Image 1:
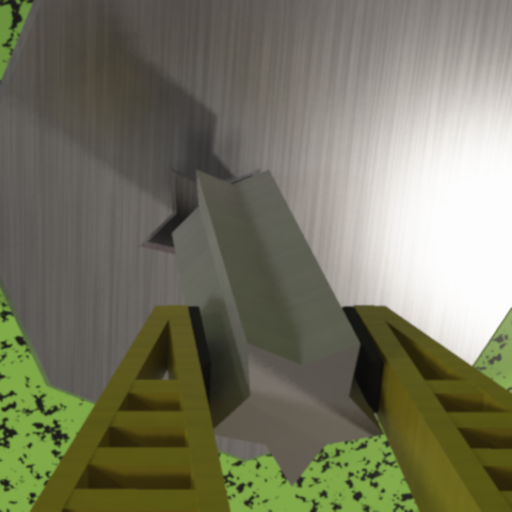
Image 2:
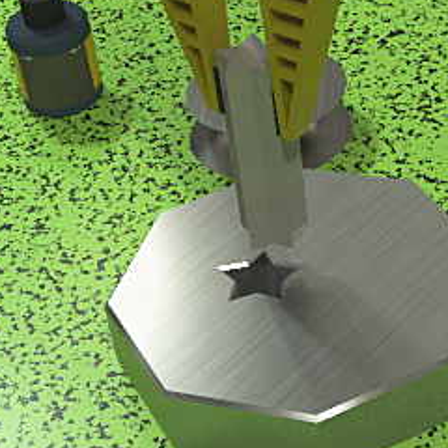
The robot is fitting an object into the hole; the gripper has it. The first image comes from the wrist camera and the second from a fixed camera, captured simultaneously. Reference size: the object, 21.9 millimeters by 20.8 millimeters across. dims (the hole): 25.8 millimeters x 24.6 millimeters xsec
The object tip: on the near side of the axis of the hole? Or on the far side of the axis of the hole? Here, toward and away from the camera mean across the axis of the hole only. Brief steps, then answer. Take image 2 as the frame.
Image 2: tip at [274, 231], hole at [259, 275]
Image 1: tip at [230, 215], hole at [211, 226]
Let g be the gap along the axis, d the offset away from image 2's camera, and s the offset to the right in image 2
s ≈ 6.6 mm
In image 2 it looks 13.4 mm out along the axis: 0.77 g + 0.64 d - 0.01 s = 13.4
In image 1 it looks -0.8 mm out along the axis: 0.38 g - 0.83 d - 0.41 s = -0.8
Solving: g = 14.1 mm, d = 4.1 mm
Final answer: Far side
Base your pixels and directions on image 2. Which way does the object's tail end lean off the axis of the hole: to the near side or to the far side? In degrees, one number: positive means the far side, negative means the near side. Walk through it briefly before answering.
If it were straight, the object would be seen about 52° from end-on
It's seen about 51° from end-on
Its tail end leans 52 - 51 = 1° to the near side, so its tip points to the far side
Final answer: -1
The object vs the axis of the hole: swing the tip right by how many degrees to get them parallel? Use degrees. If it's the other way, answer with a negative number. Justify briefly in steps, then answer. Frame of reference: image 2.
Tip at [274, 231]
50 mm back along its center line: [256, 98]
If it were straight, that would be at [258, 97]
The difference has a component of 1.5 px left
At about 3.39 px/mm, that's 1.5 / 3.39 = 0.4 mm
Its tail end leans asin(0.4 / 50) = 0° that way
Final answer: 0
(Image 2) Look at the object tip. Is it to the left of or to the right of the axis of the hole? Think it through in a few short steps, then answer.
Tip at [274, 231], hole at [259, 275]
Gap along the axis ≈ 14.1 mm
Pushed straight in, it lands at [278, 264]
Its miss has a component of 20.0 px right
Scale that way ≈ 3.04 px/mm
Offset = 20.0 / 3.04 = 6.6 mm
Final answer: Right
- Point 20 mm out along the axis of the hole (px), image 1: [222, 265]
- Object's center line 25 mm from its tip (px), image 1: [250, 272]
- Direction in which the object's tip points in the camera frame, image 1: [0.02, -0.34, 0.94]
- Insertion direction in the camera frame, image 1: [0.02, -0.33, 0.94]
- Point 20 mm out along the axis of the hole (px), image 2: [253, 227]
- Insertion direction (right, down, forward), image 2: [0.11, 0.68, 0.73]
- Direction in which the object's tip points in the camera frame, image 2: [0.12, 0.67, 0.73]
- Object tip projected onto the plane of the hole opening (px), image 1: [221, 191]
